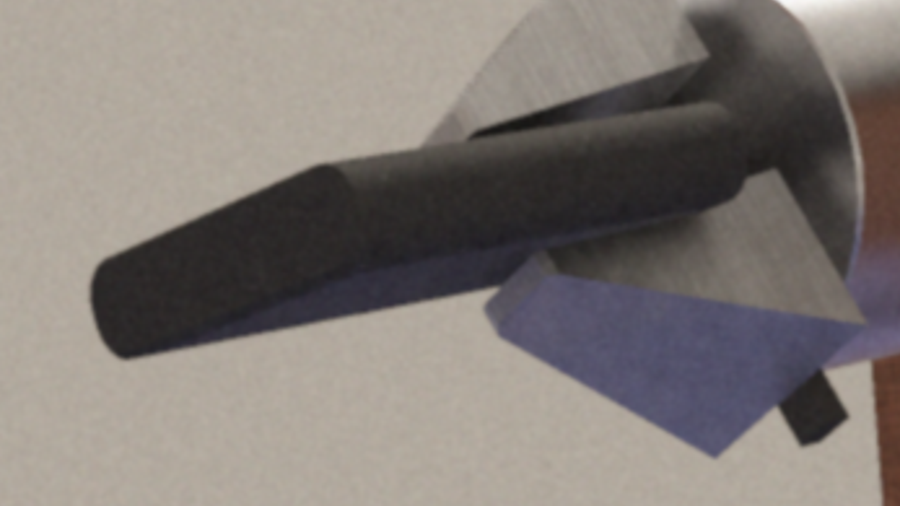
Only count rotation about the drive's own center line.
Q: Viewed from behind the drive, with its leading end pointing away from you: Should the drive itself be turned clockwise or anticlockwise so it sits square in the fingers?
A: Clockwise

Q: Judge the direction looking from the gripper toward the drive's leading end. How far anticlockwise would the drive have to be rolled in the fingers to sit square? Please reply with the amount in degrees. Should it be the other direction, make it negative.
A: -19

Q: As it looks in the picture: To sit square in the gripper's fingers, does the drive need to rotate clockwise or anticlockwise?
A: Anticlockwise
